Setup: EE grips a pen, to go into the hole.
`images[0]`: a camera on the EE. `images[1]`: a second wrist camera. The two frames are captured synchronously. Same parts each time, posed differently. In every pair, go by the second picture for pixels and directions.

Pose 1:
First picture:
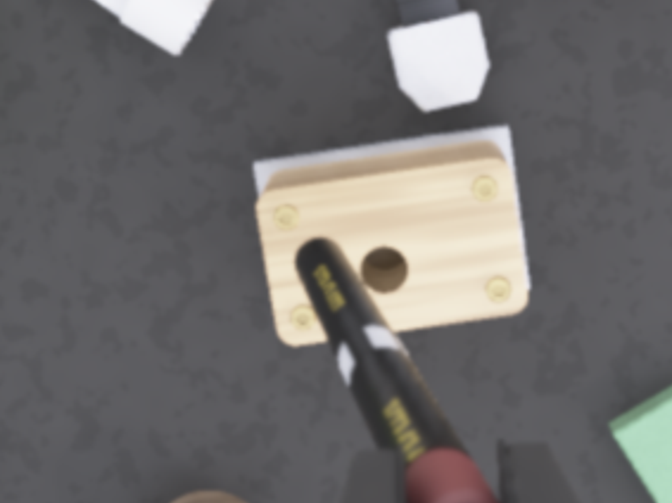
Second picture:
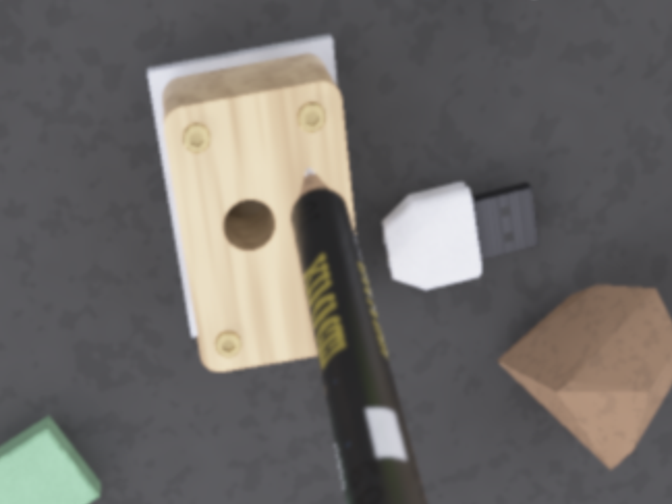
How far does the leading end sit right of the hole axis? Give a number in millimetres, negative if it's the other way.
+12.4
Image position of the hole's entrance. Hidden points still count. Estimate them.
(249, 225)
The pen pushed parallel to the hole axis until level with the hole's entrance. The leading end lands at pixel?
(300, 146)
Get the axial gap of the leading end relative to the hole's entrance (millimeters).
15.7

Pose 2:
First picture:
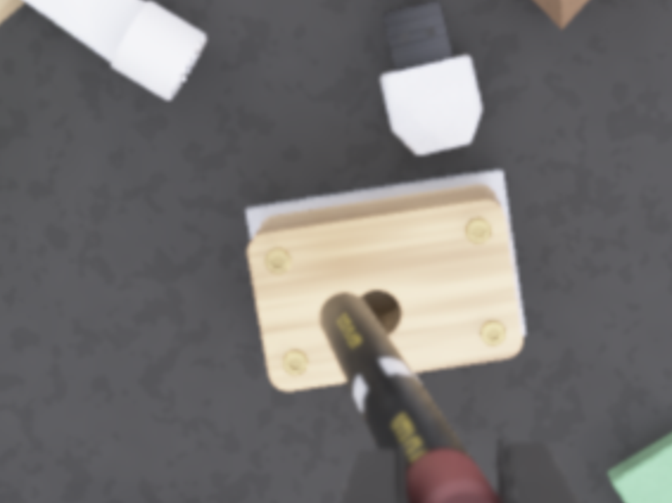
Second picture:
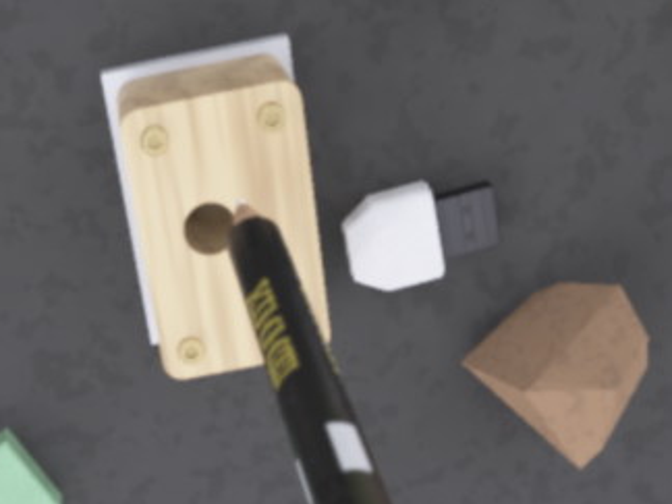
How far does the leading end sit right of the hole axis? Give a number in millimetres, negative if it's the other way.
+6.2
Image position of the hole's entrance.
(210, 229)
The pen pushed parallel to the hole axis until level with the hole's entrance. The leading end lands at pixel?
(233, 185)
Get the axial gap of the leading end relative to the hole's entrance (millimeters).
9.7
